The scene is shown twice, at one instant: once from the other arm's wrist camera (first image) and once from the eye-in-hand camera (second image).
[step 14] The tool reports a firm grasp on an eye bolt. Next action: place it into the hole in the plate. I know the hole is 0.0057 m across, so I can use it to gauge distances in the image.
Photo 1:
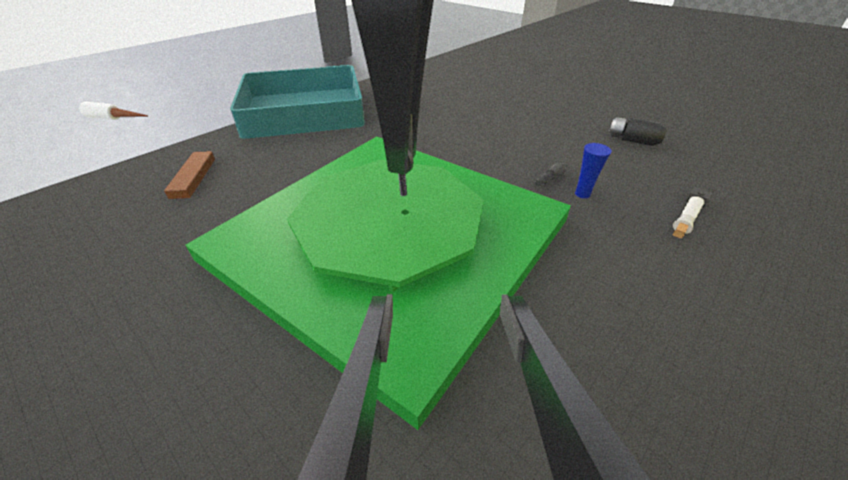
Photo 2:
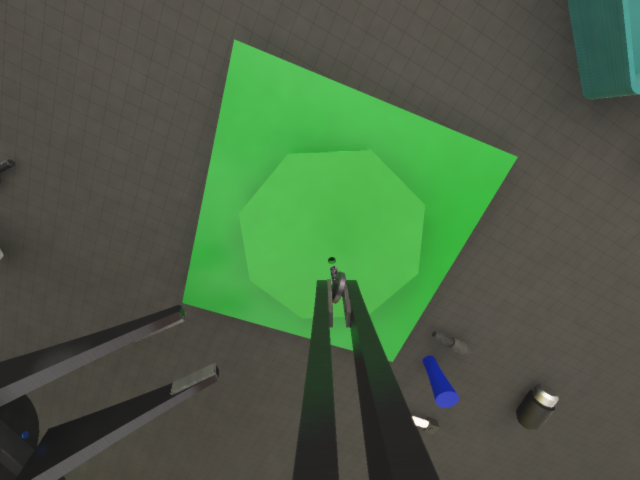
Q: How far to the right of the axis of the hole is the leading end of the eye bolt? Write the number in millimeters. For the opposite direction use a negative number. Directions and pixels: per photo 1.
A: -0.3
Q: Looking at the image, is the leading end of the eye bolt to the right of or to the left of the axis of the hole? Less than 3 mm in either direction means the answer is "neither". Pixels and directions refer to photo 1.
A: neither
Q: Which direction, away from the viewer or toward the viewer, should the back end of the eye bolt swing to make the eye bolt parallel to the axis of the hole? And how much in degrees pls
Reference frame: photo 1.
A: 3° toward
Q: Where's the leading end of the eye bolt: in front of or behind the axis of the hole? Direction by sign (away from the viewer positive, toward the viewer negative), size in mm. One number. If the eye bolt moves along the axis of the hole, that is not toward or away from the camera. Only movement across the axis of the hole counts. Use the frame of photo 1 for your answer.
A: 0.9
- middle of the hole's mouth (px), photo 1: (405, 212)
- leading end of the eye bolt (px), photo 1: (403, 194)
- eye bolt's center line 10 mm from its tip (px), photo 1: (402, 181)
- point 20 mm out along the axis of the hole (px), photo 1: (404, 187)
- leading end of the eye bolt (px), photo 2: (333, 268)
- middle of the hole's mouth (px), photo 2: (331, 260)
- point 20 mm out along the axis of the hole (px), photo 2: (333, 274)
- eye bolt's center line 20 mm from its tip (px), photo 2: (336, 283)
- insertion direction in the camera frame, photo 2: [0.00, -0.38, 0.93]
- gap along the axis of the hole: 13.7 mm
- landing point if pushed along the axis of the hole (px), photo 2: (332, 259)
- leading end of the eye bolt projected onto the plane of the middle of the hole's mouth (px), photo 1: (404, 211)
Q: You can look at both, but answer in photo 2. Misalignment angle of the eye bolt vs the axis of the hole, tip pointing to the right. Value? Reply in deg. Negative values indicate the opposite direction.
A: -3
